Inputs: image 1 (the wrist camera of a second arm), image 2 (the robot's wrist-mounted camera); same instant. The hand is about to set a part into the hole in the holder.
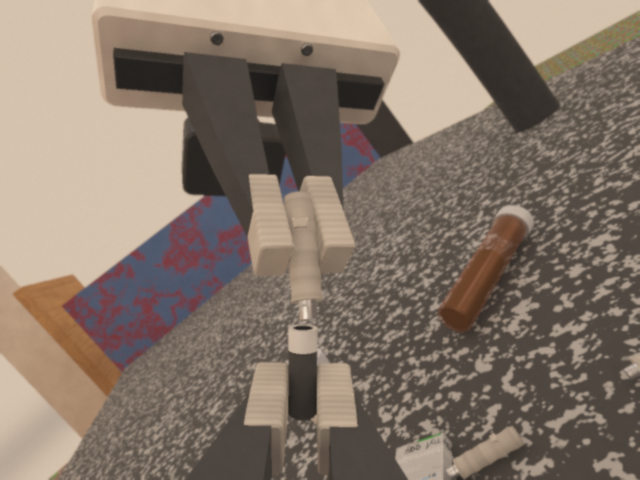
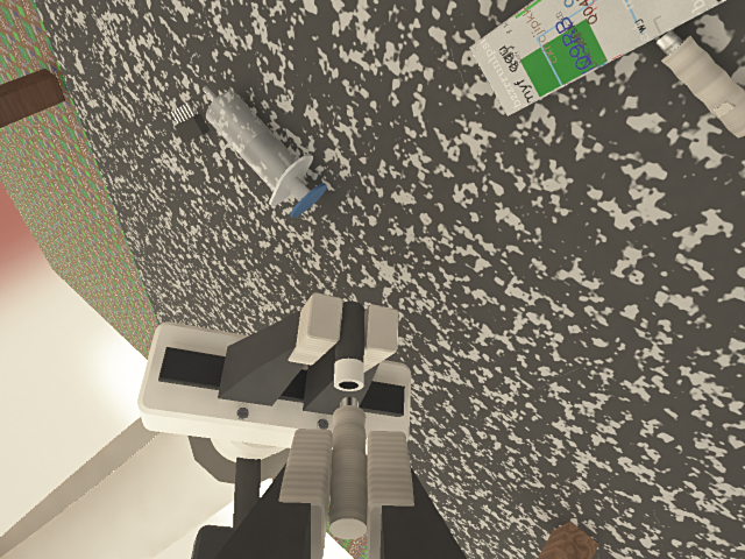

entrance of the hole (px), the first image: [303, 327]
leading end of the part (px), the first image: [308, 319]
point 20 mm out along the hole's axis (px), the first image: [303, 254]
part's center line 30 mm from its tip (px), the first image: [299, 213]
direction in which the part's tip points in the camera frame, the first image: [0.09, 0.95, -0.30]
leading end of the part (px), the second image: [349, 402]
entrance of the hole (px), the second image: [348, 385]
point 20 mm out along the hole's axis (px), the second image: [346, 463]
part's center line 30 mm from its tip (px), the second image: [348, 507]
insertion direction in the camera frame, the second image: [0.03, -0.82, 0.57]
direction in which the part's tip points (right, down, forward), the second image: [0.00, -0.56, 0.83]
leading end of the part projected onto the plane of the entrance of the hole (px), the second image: [349, 391]
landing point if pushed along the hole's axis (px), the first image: [308, 331]
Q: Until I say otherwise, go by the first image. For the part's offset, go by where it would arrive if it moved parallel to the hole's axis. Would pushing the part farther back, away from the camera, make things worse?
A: No
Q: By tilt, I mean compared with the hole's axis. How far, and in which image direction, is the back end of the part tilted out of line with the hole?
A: 5.5° to the left
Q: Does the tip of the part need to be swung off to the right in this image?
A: No.
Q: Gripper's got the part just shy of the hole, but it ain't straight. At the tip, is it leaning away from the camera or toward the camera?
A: Toward
